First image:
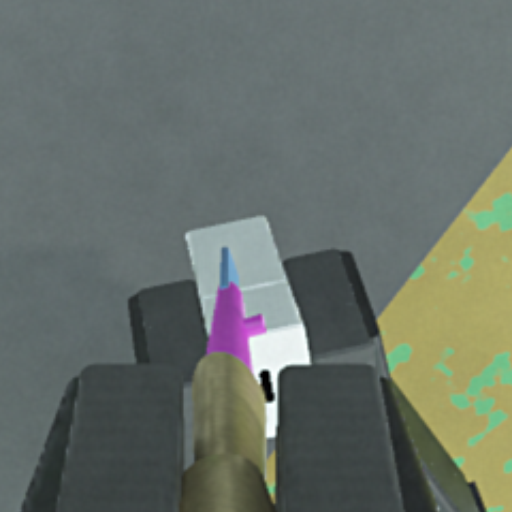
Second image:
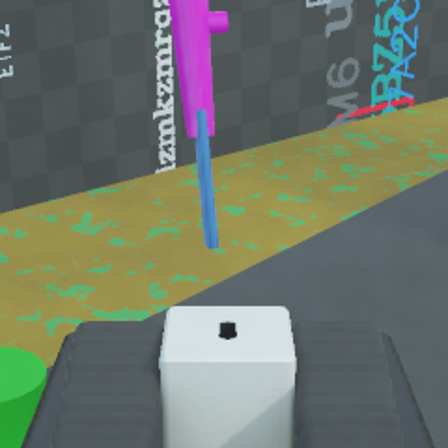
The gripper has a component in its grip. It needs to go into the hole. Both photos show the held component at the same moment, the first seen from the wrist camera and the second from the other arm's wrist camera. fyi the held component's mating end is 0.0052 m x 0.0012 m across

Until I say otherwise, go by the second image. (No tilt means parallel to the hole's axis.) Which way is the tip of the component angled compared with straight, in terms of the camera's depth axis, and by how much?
Toward the camera, 7°
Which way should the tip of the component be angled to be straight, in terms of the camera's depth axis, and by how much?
Away from the camera, 7°
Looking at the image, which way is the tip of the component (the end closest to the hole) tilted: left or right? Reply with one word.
right
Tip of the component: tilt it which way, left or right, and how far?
5° to the left
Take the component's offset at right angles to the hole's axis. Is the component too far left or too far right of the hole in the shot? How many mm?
Left, 1.7 mm
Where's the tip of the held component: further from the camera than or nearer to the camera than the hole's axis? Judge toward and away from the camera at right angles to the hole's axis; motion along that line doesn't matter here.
further
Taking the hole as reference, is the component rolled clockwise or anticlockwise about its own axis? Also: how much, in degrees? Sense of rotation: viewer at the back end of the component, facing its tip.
anticlockwise, 8°
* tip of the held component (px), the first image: [229, 263]
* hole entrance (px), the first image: [266, 386]
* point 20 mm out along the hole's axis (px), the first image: [288, 462]
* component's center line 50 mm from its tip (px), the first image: [229, 424]
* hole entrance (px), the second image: [227, 330]
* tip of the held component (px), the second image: [211, 246]
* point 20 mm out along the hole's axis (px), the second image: [227, 134]
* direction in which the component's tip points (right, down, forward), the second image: [0.09, 0.97, 0.23]
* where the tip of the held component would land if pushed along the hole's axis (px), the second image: [211, 273]
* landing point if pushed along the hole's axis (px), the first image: [227, 253]
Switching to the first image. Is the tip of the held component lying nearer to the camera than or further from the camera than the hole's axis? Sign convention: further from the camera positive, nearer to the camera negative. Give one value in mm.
-21.6
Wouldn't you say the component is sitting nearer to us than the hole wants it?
Yes
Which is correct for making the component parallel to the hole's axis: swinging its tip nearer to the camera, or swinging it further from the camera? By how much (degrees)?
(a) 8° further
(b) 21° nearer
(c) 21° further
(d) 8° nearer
d
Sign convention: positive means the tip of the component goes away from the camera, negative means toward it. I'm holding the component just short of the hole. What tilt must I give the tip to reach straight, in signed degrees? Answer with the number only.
-8
